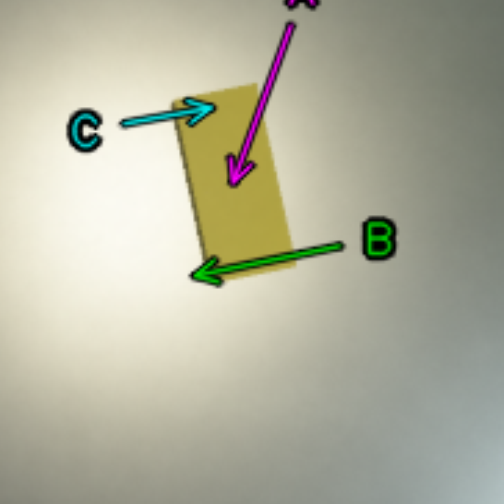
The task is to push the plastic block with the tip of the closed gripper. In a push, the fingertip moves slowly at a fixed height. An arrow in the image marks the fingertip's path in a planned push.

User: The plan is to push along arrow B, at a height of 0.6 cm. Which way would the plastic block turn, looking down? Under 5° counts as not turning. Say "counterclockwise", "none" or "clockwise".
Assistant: clockwise
